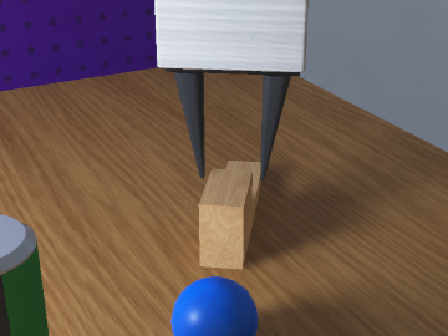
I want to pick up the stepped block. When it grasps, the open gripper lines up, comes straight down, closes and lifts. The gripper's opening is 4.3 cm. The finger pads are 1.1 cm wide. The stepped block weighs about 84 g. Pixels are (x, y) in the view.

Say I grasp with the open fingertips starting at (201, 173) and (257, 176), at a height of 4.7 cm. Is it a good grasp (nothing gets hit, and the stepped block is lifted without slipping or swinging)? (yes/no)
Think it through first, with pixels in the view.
Way in: clear.
The fingers overlap it by 0.4 cm from their tips.
Width at the pads: 3.1 cm
Once gripped, the pads press on it head-on.
Weight: about 84 g
Center of mass: (231, 208), 0.3 cm horizontally from the middle of where it's gripped
The pads can hold that.
Answer: yes
